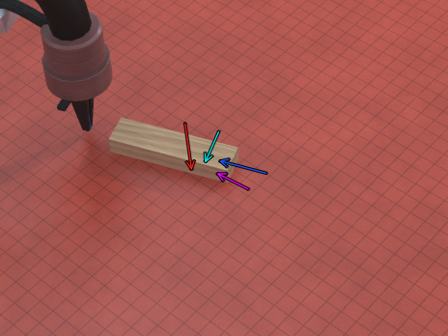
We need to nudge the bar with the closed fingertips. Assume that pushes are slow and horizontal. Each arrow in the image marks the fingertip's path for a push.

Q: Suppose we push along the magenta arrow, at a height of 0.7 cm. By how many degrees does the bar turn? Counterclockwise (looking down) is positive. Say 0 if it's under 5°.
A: 0
